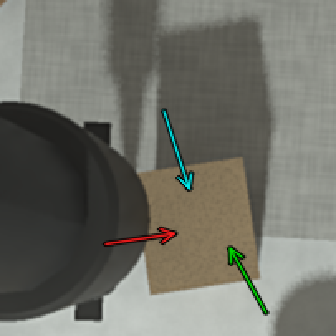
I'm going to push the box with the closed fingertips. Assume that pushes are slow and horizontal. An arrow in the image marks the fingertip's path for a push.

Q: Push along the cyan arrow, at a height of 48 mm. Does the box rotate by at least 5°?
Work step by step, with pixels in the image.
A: The push goes from (163, 110) to (189, 188).
In the image, it goes mostly down.
The center of mass is at (201, 227).
The push's line passes through the center of mass.
Pushing down, through the center of mass, slides it with almost no turn.
Answer: No
